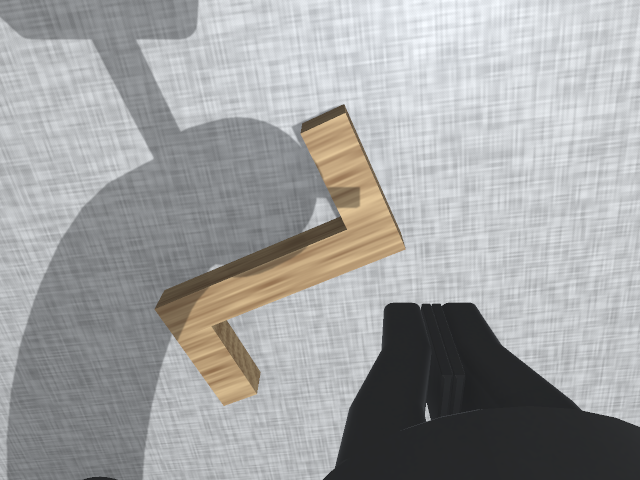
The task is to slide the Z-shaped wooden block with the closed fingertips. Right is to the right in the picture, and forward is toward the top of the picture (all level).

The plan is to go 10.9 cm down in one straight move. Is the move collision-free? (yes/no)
yes
